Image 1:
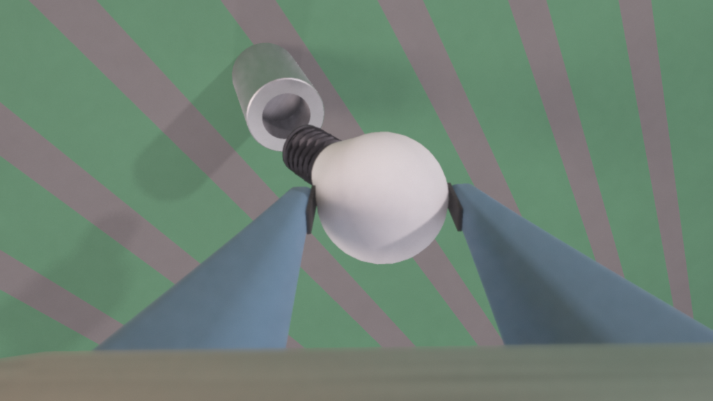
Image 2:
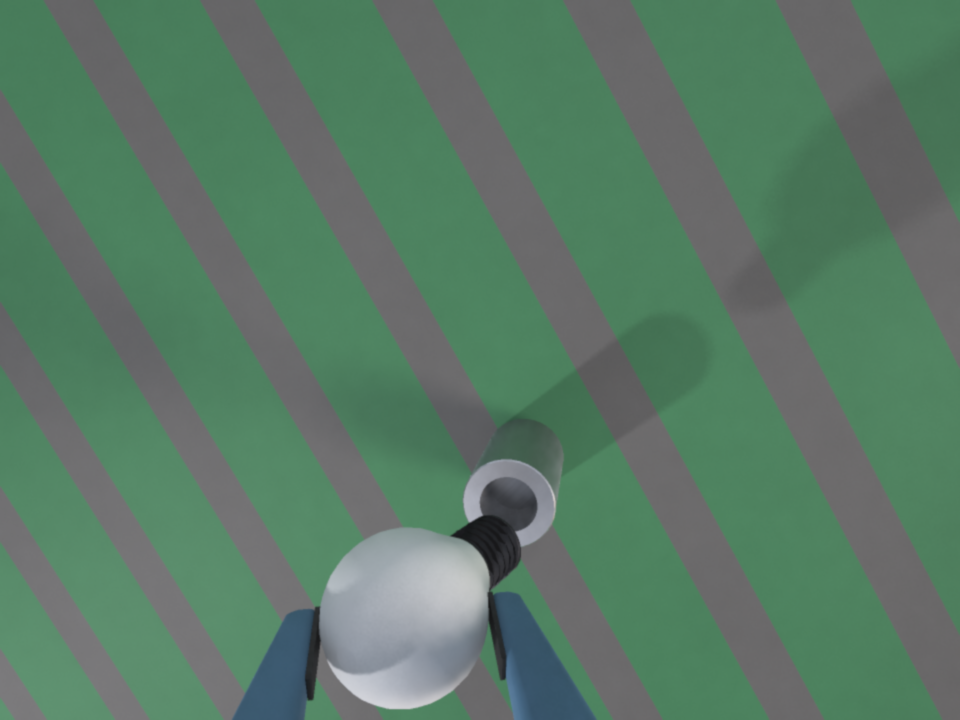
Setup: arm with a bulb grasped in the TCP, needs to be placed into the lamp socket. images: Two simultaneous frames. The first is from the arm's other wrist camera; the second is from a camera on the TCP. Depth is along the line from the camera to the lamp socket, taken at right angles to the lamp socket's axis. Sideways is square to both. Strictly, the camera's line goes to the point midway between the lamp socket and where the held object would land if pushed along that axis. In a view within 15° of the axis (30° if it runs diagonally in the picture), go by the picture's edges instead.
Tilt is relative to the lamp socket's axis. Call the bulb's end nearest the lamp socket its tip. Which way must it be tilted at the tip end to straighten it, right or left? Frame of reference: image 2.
left
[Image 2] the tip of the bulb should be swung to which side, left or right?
left
